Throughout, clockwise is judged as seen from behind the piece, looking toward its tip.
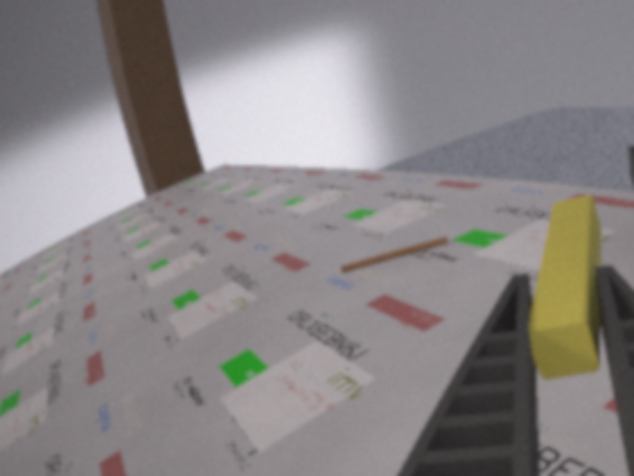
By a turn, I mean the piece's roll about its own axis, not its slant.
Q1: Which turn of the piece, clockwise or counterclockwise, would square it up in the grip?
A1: Clockwise

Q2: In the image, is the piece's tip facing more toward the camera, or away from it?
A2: Away
